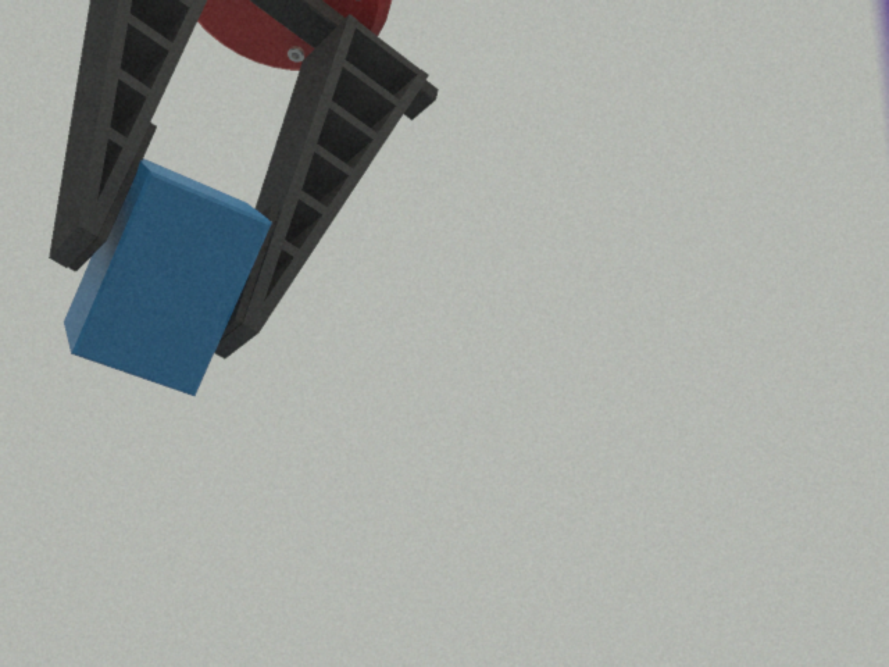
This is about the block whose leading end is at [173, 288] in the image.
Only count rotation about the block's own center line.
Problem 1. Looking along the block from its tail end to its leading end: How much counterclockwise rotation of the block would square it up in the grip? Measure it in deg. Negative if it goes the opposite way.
+9.7
